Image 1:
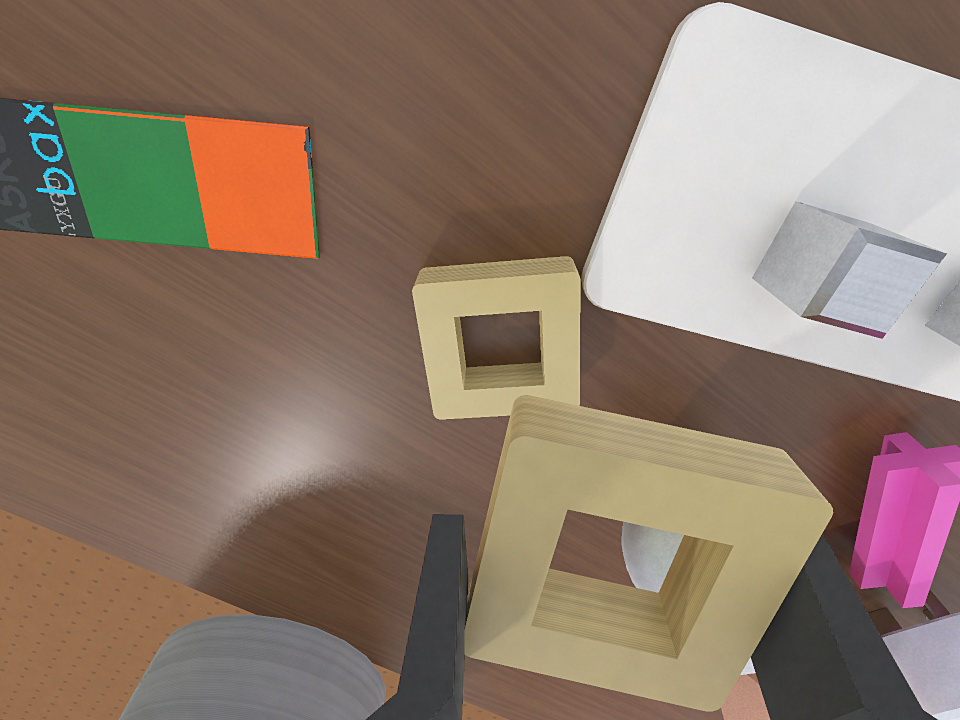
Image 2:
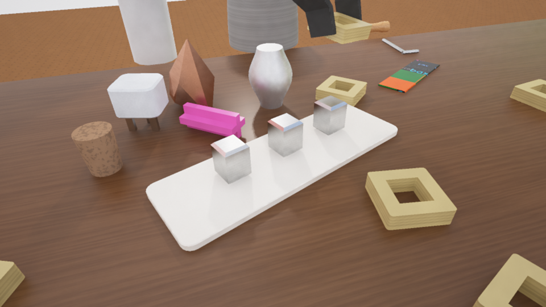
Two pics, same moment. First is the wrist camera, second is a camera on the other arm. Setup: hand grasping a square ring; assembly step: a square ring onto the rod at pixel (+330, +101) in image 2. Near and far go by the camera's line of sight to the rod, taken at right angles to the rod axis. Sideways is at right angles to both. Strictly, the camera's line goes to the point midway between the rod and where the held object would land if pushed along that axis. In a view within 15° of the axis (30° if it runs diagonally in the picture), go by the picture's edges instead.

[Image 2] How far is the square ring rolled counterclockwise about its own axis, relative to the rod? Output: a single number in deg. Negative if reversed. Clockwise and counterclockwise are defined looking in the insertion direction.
4.7

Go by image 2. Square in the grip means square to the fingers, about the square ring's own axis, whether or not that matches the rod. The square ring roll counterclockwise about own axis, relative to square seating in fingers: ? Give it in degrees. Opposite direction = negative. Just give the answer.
-10.4

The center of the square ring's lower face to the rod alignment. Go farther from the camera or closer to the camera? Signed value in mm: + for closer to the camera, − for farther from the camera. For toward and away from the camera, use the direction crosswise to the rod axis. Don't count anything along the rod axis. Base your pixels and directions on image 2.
63.5

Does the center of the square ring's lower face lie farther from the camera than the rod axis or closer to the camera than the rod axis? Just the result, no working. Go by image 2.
farther

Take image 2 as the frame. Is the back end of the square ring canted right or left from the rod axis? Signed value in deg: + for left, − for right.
-8.9

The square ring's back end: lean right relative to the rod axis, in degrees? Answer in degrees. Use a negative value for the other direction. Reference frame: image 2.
8.9
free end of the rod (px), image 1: (877, 290)
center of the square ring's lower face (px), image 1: (613, 528)
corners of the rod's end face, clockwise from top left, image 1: (867, 242), (939, 263), (886, 333), (819, 314)
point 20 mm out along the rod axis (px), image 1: (957, 334)
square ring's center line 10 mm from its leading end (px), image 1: (622, 574)
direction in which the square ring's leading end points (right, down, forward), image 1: [0.11, -0.37, 0.92]
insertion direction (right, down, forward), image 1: [0.03, -0.50, 0.87]
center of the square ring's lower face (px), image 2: (337, 33)
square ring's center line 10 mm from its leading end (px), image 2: (340, 22)
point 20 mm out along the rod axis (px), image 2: (332, 78)
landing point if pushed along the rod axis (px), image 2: (334, 72)
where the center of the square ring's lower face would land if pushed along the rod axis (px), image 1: (580, 400)
